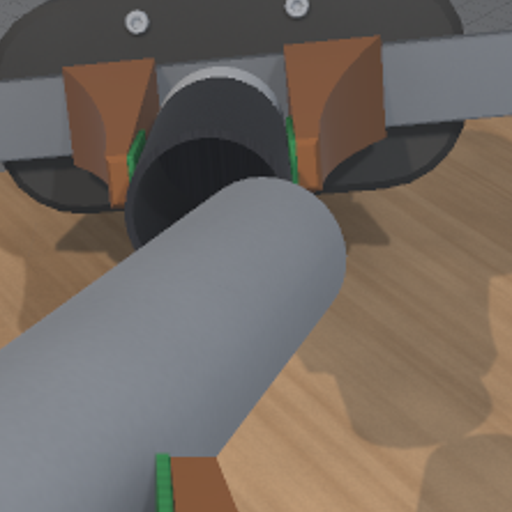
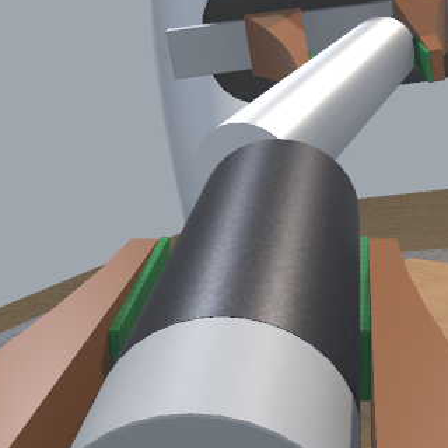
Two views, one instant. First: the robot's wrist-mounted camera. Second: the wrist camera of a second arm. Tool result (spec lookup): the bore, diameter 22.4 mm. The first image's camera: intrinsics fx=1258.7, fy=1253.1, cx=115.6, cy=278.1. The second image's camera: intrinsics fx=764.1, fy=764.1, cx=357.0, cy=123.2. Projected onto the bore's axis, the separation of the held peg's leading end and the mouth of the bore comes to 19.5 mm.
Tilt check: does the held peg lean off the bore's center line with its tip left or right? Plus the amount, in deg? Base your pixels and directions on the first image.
right, 16.1°
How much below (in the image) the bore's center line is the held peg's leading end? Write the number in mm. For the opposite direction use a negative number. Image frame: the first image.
0
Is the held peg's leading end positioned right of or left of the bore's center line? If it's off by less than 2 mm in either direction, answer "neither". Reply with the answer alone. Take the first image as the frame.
right
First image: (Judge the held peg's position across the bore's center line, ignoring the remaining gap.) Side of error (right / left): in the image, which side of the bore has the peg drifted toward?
Right
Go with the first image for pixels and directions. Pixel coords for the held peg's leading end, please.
(267, 255)
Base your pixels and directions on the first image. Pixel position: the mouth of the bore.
(209, 213)
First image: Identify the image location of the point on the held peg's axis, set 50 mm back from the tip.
(125, 393)
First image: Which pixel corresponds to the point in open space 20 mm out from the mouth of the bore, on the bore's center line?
(203, 251)
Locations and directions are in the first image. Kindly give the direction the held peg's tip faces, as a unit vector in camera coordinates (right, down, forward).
[0.38, -0.28, 0.88]
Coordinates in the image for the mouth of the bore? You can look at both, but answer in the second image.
(280, 213)
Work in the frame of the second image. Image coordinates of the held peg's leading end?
(246, 176)
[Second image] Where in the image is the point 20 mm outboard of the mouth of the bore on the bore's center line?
(290, 169)
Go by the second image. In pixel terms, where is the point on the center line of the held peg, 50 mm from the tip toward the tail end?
(330, 98)
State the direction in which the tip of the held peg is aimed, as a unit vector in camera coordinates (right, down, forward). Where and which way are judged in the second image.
[-0.28, 0.31, -0.91]
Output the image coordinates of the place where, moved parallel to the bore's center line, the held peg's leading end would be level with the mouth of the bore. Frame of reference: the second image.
(228, 221)
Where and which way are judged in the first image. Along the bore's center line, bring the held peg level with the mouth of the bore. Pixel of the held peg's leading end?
(265, 217)
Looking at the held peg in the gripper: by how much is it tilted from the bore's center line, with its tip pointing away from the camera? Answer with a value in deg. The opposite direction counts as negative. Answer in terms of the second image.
6.8
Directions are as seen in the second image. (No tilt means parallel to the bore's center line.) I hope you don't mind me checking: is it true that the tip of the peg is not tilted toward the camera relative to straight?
Yes
